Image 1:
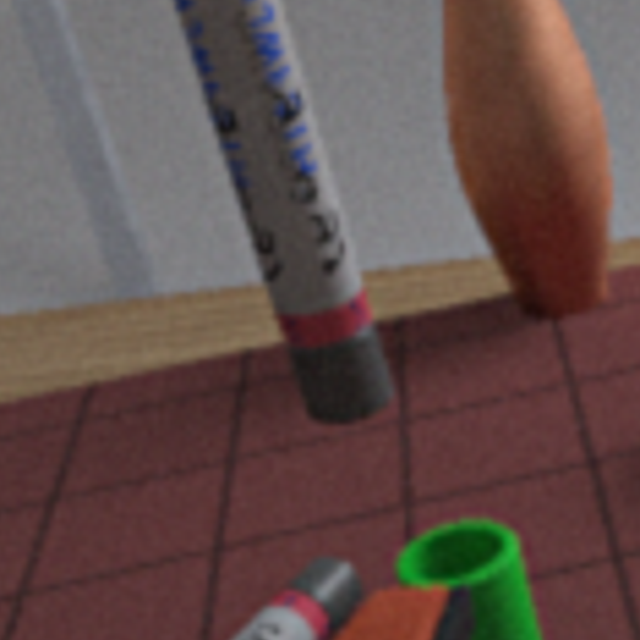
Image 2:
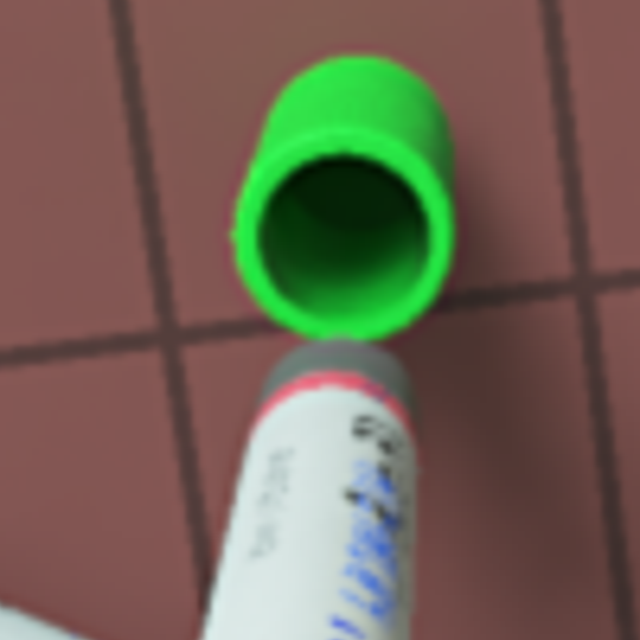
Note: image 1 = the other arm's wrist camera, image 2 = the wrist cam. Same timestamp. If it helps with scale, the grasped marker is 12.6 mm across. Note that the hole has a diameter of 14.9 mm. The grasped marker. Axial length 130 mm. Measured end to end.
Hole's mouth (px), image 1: [455, 553]

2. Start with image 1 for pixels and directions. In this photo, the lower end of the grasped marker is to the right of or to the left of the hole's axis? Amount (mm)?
9 mm left

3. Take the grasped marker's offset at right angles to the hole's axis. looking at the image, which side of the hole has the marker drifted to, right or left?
left
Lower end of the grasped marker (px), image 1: [352, 407]
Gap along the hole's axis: 27 mm
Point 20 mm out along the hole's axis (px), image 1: [424, 439]
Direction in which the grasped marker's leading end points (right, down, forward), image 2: [-0.03, -0.23, 0.97]
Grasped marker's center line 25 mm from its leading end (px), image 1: [303, 248]
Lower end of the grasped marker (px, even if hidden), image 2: [339, 412]

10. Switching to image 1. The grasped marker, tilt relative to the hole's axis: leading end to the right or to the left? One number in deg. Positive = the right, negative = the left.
+1

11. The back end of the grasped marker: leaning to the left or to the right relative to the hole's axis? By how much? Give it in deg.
1° left
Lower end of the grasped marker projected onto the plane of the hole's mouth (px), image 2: [349, 339]
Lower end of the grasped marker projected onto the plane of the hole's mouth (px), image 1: [398, 564]
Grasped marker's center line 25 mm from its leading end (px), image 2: [327, 497]
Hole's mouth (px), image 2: [344, 238]

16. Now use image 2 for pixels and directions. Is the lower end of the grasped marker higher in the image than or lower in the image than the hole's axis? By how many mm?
9 mm lower

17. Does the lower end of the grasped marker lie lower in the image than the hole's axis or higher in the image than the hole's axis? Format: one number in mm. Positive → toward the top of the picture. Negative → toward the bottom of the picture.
-9
